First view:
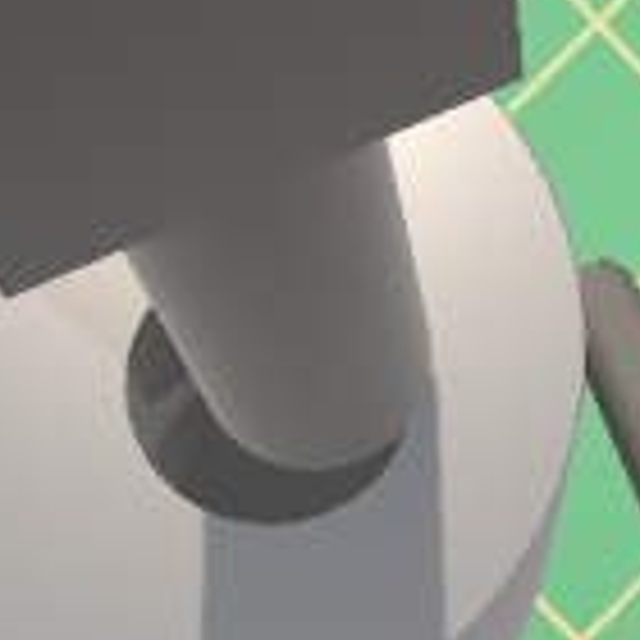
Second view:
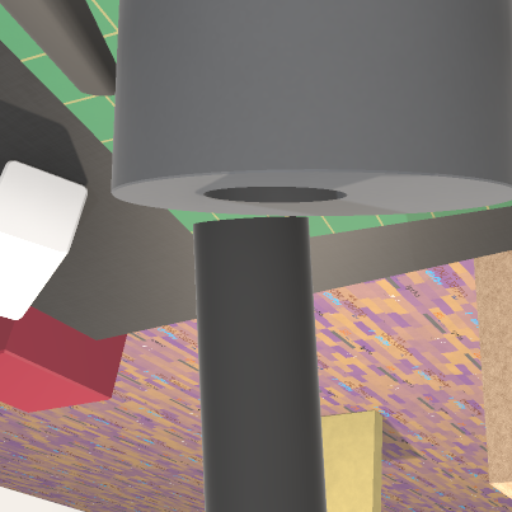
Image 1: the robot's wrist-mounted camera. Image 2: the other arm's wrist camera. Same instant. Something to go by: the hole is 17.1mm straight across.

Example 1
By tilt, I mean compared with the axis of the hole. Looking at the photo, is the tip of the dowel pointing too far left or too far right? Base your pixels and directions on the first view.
It's pointing too far right.

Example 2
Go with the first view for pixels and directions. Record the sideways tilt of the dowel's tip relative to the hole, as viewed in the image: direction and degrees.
Right, 4°

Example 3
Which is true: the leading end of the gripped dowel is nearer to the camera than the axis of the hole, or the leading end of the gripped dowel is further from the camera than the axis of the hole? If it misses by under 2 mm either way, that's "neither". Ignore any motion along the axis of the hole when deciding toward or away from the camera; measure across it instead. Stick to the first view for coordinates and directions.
neither

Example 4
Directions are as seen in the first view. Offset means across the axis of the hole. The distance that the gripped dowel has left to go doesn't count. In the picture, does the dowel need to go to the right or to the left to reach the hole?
It needs to go to the left.

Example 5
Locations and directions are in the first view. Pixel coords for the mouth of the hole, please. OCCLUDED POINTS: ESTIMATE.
(268, 381)

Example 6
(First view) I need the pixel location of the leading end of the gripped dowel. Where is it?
(314, 354)

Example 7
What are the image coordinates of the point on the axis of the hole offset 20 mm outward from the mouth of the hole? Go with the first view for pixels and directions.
(247, 276)

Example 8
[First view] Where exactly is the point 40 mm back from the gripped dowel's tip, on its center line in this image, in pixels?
(215, 97)

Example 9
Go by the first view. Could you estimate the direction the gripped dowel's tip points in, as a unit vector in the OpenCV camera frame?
[0.19, 0.36, 0.92]

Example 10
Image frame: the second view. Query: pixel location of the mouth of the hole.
(275, 195)

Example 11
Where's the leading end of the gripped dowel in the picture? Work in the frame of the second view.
(251, 221)

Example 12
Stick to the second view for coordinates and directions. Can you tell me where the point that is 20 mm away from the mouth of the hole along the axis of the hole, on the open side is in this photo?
(274, 368)

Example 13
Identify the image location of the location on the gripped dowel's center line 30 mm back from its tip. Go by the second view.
(265, 487)

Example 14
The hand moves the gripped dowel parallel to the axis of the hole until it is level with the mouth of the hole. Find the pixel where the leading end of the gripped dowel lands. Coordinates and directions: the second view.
(251, 195)

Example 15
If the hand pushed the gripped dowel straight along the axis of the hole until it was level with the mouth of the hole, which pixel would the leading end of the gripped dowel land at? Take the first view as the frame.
(316, 369)
